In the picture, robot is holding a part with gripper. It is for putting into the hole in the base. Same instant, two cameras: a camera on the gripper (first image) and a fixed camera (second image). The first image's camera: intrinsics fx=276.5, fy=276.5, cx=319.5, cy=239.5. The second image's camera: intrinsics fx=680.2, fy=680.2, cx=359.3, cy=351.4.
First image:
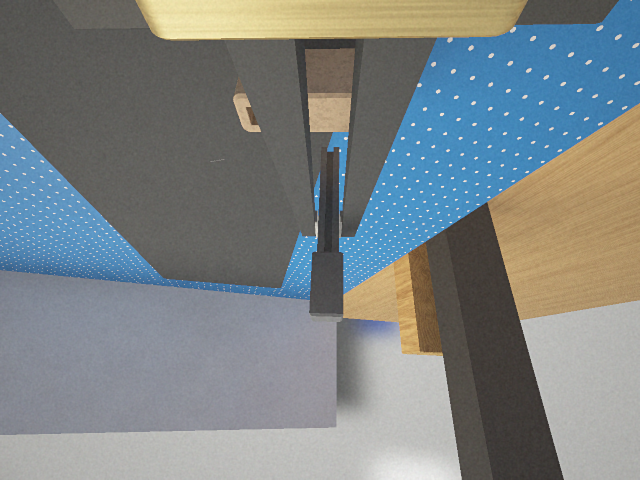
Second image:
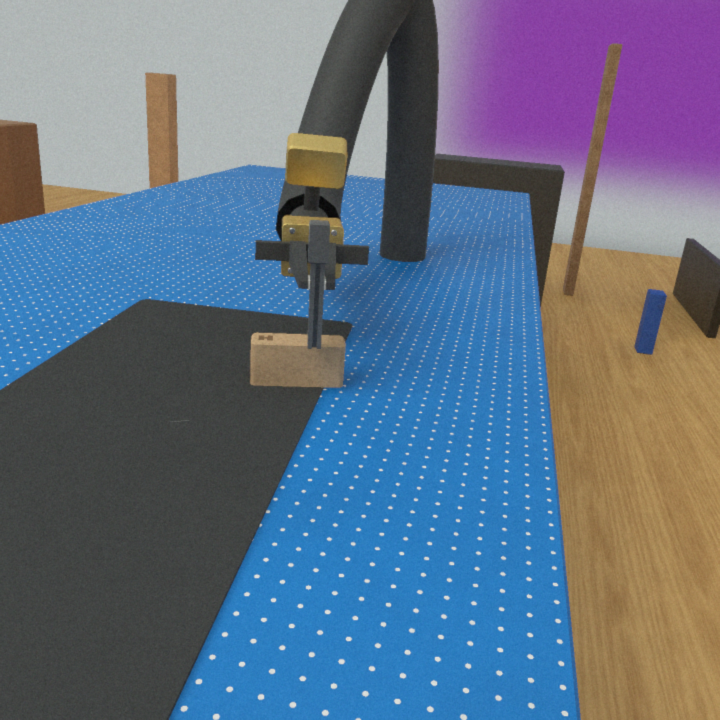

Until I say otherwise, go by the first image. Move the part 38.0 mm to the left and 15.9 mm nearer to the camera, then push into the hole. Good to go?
Yes. It's already straight, so go ahead.
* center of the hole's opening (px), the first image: (259, 116)
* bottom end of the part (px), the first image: (330, 152)
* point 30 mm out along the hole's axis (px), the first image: (251, 164)
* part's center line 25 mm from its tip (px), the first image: (329, 189)
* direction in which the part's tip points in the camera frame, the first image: [0.03, -0.90, 0.44]
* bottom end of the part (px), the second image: (314, 346)
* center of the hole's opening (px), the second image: (265, 337)
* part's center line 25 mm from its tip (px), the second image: (315, 313)
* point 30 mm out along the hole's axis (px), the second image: (266, 299)
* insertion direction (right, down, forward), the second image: [-0.07, 0.93, 0.36]
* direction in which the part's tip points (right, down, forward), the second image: [-0.07, 0.93, 0.35]
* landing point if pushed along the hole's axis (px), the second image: (313, 349)
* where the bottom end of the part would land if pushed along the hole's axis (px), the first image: (330, 149)
